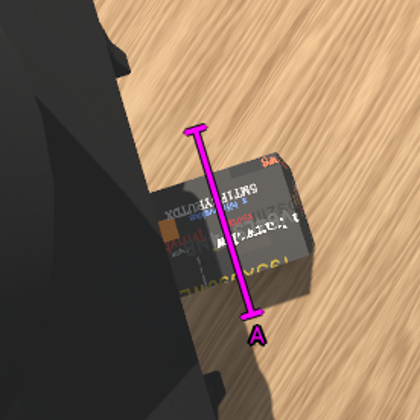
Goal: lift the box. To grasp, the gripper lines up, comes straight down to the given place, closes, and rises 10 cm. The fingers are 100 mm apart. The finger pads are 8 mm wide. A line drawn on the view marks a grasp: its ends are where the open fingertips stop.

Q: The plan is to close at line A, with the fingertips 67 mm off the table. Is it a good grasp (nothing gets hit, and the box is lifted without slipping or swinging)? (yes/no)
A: yes
